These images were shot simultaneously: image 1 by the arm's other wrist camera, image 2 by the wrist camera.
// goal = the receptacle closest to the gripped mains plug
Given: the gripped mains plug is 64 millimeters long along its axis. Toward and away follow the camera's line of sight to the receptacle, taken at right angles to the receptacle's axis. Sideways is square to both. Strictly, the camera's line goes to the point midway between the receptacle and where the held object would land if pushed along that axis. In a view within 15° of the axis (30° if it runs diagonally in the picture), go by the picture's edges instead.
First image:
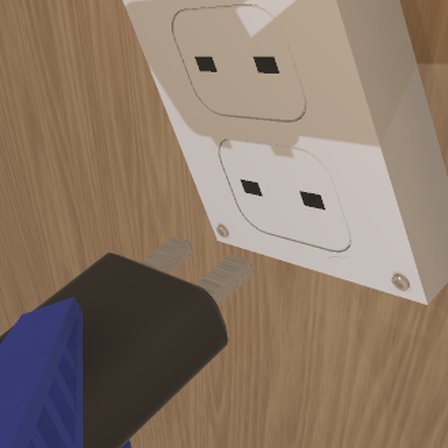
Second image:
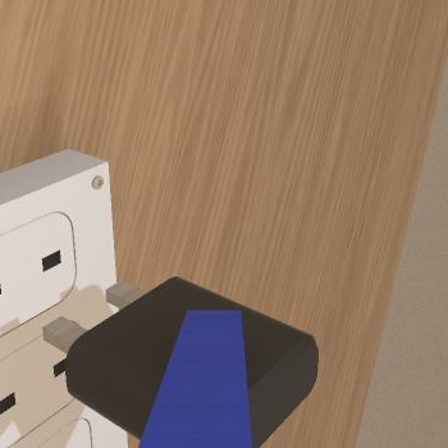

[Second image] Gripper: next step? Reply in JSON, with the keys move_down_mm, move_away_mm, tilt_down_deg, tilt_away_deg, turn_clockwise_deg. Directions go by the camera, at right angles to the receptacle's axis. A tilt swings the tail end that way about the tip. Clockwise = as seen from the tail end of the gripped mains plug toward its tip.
{"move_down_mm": 0.1, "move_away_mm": 0.1, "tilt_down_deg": 0, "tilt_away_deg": 0, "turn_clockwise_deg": 0}
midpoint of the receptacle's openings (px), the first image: [280, 193]
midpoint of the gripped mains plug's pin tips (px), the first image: [212, 252]
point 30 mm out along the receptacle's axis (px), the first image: [207, 256]
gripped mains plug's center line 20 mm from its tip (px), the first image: [157, 299]
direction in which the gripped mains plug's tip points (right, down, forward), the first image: [0.74, -0.47, 0.48]
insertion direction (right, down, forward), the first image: [0.74, -0.47, 0.48]
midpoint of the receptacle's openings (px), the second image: [22, 275]
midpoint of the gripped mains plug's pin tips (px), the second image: [83, 307]
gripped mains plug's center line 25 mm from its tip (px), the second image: [147, 341]
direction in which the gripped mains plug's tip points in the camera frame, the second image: [-0.80, -0.19, 0.57]
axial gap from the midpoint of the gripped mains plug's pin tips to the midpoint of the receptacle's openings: 2.8 cm
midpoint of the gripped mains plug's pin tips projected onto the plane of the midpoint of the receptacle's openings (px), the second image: [22, 275]
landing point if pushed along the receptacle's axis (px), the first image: [280, 194]

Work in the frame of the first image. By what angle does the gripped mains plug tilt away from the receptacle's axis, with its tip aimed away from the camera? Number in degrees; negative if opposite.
0
